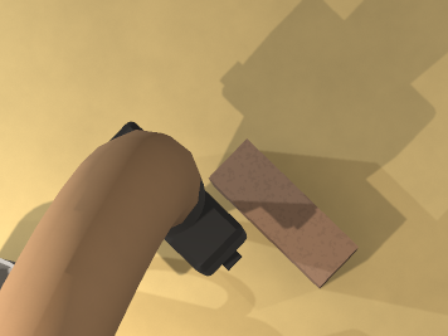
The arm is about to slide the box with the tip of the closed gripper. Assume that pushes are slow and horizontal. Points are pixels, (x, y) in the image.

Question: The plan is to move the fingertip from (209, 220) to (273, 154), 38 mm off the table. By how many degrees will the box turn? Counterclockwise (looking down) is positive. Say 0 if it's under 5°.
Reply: -41
